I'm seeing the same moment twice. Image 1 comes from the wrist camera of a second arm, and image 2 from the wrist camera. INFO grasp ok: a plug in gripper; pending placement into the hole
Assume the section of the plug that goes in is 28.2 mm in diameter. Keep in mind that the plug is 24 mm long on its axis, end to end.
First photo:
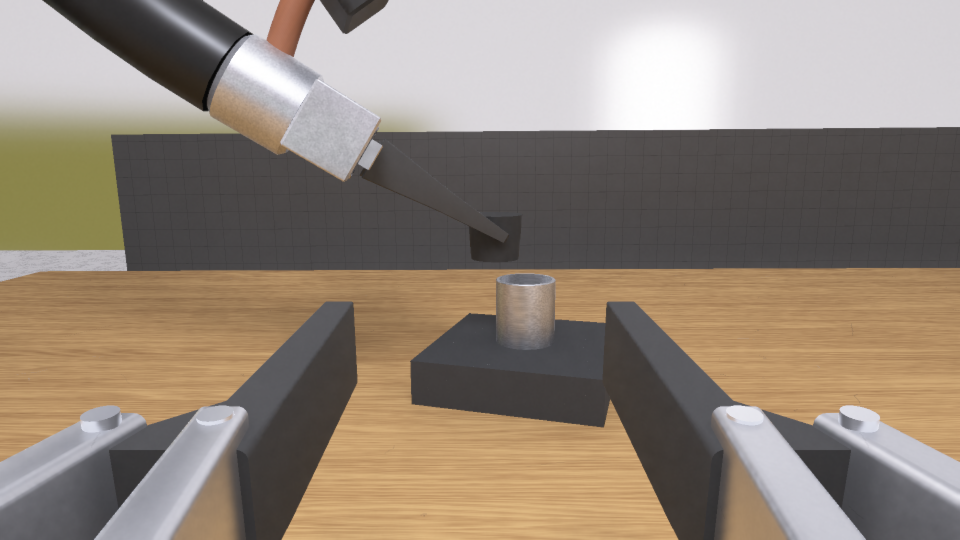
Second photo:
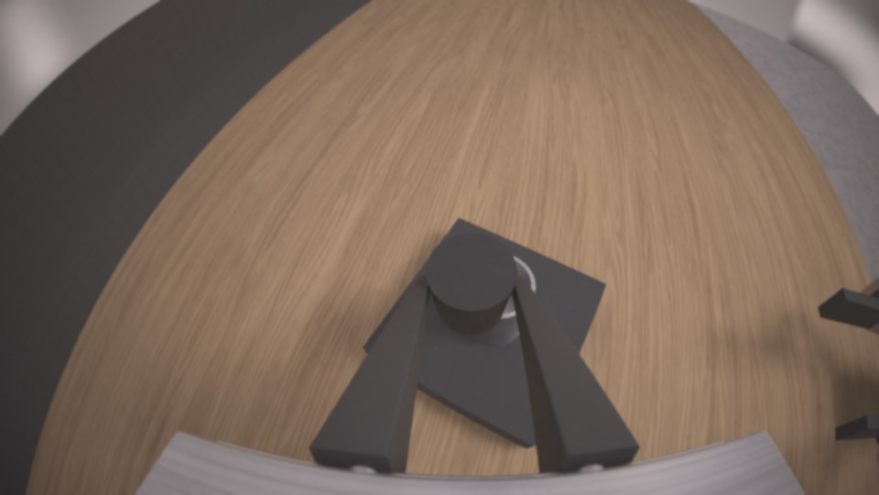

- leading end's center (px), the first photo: (494,258)
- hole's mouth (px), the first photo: (525,278)
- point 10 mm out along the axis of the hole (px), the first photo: (525,260)
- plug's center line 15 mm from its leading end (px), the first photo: (494,231)
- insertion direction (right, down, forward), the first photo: [0.01, 0.98, 0.19]
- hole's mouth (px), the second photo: (498,283)
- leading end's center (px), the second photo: (470,303)
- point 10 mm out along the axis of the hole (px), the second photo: (500,271)
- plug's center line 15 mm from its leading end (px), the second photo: (471,283)
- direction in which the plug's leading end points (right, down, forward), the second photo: [0.06, 0.58, 0.81]
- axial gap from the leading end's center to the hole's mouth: 10.0 mm
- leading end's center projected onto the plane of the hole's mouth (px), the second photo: (470,314)
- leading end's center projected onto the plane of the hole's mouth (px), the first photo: (494,275)

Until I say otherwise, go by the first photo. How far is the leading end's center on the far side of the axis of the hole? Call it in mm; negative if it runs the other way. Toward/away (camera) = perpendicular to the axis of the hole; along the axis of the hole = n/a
8.0

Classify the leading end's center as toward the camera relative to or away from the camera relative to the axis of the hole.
away

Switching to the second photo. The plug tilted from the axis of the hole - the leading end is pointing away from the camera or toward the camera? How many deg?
1° toward
